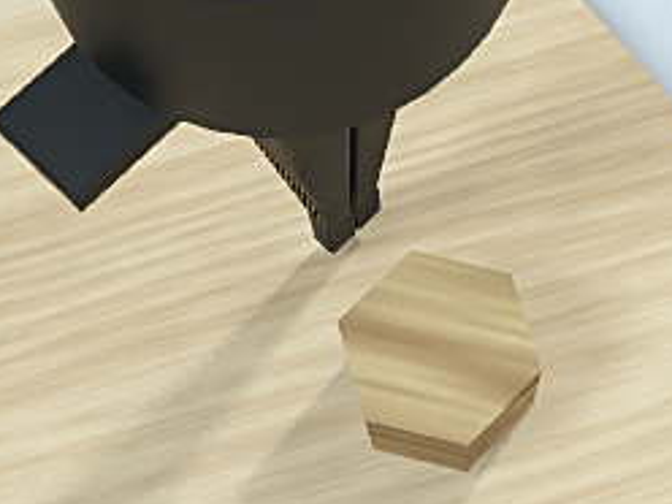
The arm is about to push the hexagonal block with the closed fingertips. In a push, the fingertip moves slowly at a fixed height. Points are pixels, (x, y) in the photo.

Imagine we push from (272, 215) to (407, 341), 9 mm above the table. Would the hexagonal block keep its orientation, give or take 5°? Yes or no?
Yes
